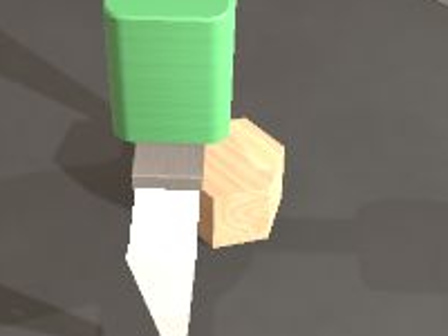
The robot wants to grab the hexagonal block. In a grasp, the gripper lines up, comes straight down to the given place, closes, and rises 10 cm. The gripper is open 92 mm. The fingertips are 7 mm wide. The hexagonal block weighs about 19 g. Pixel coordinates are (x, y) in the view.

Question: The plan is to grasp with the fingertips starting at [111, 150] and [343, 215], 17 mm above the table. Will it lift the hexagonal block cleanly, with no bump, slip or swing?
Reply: Yes.
